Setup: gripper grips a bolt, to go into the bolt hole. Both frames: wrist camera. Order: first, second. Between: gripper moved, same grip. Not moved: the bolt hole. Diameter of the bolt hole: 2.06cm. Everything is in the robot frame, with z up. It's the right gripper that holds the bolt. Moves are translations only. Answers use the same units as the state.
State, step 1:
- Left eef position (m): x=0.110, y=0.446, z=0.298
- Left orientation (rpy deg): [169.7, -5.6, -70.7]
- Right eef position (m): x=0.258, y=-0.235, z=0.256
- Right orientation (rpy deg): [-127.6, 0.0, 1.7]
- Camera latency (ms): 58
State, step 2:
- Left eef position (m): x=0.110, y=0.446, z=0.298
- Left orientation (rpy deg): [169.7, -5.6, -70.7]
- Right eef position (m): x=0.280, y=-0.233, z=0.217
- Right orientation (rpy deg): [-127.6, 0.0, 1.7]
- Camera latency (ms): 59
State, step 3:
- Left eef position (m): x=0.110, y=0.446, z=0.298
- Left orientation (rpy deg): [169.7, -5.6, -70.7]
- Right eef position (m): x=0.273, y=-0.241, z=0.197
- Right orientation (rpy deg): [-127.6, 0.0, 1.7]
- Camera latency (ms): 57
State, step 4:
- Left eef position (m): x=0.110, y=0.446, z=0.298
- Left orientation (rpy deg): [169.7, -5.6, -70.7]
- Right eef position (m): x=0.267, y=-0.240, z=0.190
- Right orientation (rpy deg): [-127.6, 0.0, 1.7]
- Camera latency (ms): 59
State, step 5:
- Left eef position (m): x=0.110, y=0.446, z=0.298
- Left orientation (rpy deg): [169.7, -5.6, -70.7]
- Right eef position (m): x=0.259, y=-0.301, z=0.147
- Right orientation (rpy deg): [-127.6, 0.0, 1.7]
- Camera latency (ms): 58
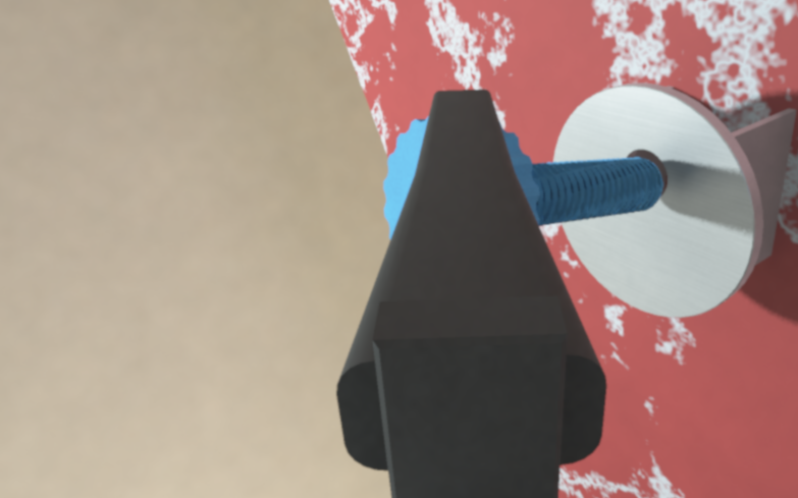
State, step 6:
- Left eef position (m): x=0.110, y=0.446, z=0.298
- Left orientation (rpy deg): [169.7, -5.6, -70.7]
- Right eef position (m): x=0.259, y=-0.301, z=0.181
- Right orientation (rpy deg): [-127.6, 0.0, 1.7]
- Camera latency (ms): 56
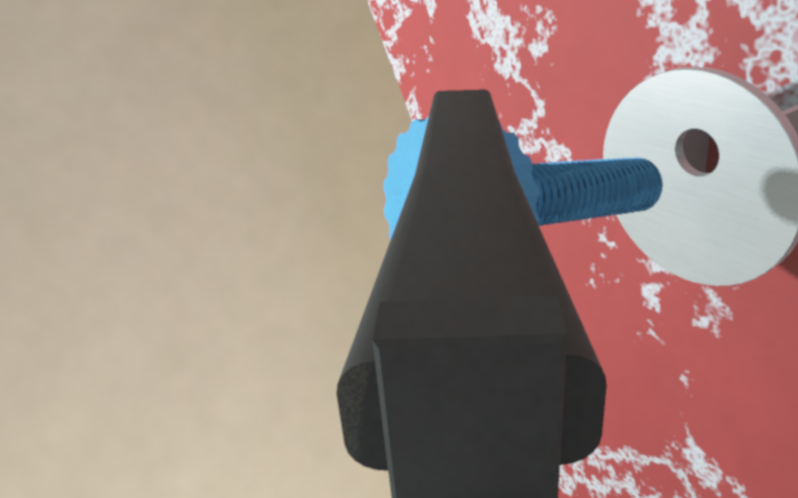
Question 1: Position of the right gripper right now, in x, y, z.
x=0.259, y=-0.301, z=0.181
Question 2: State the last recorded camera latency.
56 ms
